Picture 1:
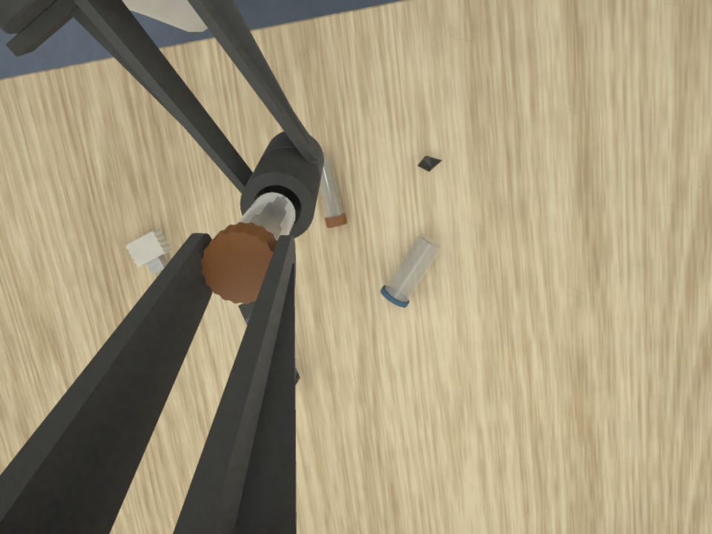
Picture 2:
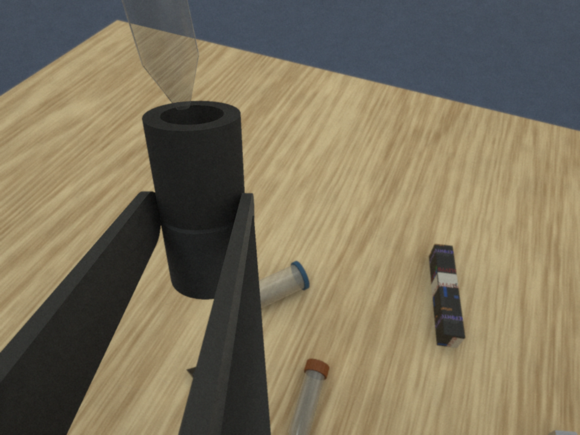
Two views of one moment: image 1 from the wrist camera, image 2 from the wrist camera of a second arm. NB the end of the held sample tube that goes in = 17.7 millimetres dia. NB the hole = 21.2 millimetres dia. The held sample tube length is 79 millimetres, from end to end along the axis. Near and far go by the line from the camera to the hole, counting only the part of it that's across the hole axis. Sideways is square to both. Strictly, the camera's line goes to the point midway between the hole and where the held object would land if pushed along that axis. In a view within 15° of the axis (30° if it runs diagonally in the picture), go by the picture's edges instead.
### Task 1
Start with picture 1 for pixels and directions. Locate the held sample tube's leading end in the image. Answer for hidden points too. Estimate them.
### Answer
(279, 205)
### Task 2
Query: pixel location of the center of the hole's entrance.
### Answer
(277, 207)
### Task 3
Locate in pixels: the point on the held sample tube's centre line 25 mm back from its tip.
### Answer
(269, 220)
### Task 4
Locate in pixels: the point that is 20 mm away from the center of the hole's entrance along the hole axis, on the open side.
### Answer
(270, 227)
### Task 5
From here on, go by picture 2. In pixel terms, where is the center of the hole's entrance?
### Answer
(192, 114)
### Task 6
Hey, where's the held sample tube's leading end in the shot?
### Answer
(183, 107)
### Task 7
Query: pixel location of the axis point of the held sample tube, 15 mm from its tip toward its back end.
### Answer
(171, 61)
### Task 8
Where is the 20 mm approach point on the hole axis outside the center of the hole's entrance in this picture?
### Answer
(185, 51)
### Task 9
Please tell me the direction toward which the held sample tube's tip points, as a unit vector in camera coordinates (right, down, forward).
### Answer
[0.08, 0.77, 0.63]
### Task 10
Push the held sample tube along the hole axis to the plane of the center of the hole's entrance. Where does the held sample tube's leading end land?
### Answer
(184, 115)
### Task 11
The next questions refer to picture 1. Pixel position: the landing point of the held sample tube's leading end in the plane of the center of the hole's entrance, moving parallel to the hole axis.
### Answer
(279, 202)
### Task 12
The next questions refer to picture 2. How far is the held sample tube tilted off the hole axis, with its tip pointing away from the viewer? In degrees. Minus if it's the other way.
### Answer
6
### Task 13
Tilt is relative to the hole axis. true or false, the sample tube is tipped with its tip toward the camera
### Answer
false
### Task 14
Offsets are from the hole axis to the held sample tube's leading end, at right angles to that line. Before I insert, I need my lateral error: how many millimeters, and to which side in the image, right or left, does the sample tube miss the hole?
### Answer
3 mm, left
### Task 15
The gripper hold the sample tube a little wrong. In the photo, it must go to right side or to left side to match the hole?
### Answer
Right side
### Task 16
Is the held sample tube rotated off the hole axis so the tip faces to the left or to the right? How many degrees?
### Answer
7° right
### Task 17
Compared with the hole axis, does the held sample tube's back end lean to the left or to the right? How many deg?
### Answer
7° left
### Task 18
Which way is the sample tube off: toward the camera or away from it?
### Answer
Toward the camera, 1 mm.
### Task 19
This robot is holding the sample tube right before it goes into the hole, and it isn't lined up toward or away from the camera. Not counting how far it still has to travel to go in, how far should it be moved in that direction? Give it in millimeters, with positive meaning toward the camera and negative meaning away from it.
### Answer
-1 mm
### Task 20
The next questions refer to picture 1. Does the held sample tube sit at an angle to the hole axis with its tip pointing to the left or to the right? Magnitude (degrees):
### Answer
3° right
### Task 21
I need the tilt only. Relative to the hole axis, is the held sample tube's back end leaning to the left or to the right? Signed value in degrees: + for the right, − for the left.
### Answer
-3
